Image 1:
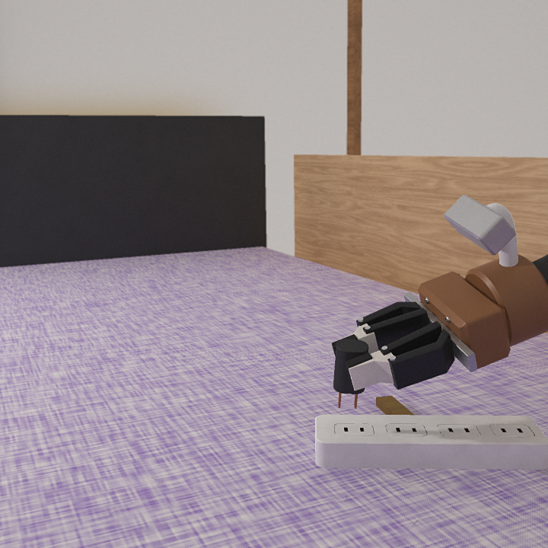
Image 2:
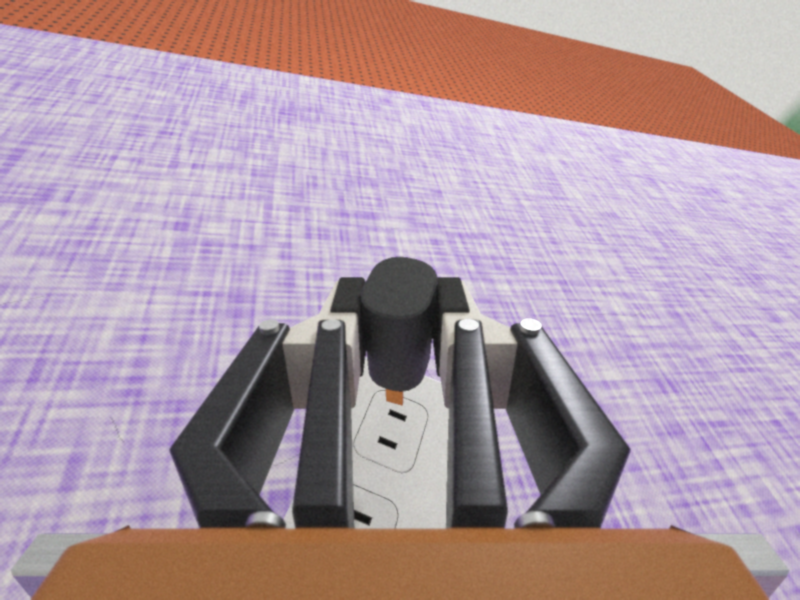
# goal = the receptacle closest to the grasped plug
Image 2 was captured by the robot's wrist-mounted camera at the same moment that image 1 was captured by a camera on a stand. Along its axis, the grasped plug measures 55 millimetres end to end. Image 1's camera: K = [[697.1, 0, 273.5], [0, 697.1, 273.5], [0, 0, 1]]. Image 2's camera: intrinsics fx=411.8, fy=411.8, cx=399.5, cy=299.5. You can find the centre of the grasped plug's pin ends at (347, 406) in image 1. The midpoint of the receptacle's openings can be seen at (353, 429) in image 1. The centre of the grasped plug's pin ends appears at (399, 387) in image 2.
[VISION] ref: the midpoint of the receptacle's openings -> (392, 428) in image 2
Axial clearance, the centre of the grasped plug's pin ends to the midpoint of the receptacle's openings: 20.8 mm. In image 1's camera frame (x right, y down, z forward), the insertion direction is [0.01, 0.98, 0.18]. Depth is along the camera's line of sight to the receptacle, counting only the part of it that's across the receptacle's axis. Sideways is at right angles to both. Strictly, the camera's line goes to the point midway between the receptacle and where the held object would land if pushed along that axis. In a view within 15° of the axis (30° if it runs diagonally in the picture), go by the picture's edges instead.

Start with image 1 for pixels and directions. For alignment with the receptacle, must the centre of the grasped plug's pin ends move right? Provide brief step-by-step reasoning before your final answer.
Leading end at (347, 406), receptacle at (353, 429)
Gap along the axis ≈ 20.8 mm
Pushed straight in, it lands at (347, 431)
Its miss has a component of 6.9 px left
Scale that way ≈ 1.26 px/mm
Offset = 6.9 / 1.26 = 5.5 mm
Answer: yes
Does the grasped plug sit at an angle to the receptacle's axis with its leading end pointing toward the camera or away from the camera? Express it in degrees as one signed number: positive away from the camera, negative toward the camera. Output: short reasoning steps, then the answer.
If it were straight, the grasped plug would be seen about 69° from end-on
It's seen about 57° from end-on
Its back end leans 69 - 57 = 12° toward the camera, so its leading end points away from the camera
Answer: 12
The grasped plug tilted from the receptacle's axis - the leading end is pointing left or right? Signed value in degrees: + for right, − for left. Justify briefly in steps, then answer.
Leading end at (347, 406)
50 mm back along its center line: (352, 350)
If it were straight, that would be at (347, 345)
The difference has a component of 4.6 px right
At about 1.31 px/mm, that's 4.6 / 1.31 = 3.5 mm
Its back end leans asin(3.5 / 50) = 4° that way, so its leading end points left
Answer: -4
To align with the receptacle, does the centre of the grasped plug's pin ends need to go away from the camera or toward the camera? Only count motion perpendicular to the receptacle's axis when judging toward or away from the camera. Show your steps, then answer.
Image 1: leading end at (347, 406), receptacle at (353, 429)
Image 2: leading end at (399, 387), receptacle at (392, 428)
Let g be the gap along the axis, d the offset away from image 1's camera, and s the offset to the right in image 1
s ≈ -5.4 mm
In image 1 it looks 17.6 mm out along the axis: 0.92 g + 0.39 d = 17.6
In image 2 it looks -4.2 mm across the axis (right is positive): 1.0 d + 0.03 s = -4.2
Solving: g = 20.8 mm, d = -4.0 mm
Answer: away
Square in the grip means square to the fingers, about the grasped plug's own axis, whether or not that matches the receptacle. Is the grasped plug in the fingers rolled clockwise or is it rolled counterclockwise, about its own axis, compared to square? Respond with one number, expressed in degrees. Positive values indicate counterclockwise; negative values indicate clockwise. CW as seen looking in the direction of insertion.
-17
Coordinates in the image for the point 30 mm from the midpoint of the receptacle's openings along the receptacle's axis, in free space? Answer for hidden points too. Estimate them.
(354, 393)
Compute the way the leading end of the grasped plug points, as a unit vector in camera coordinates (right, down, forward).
[-0.03, 0.92, 0.39]
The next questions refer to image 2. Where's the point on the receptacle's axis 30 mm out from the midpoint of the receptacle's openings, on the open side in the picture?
(410, 391)
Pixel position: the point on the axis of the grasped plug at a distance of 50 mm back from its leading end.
(399, 296)
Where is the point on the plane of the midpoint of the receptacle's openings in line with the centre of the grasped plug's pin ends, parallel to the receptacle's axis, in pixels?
(388, 413)
